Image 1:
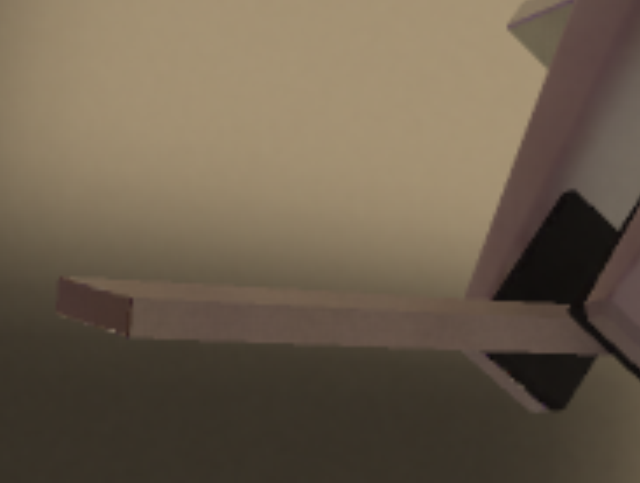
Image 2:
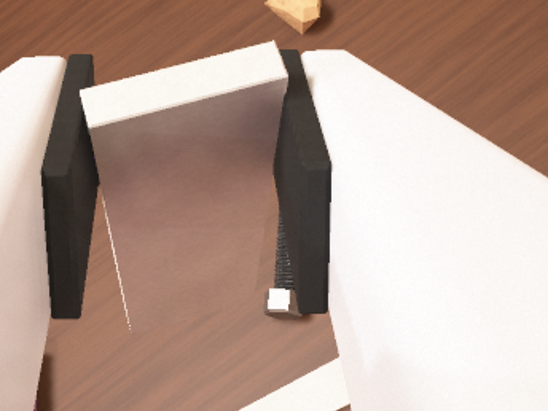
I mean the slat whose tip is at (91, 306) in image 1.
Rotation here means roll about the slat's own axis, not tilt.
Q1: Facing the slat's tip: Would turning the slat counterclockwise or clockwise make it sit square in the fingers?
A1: Counterclockwise
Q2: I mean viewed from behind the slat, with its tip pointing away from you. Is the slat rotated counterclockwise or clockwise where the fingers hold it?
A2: Counterclockwise
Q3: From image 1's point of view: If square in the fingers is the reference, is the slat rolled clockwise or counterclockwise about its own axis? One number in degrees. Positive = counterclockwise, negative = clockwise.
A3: -15
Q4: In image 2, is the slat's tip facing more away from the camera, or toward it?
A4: Away
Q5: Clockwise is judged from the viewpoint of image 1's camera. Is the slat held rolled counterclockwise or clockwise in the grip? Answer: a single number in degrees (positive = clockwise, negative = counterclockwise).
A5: 15
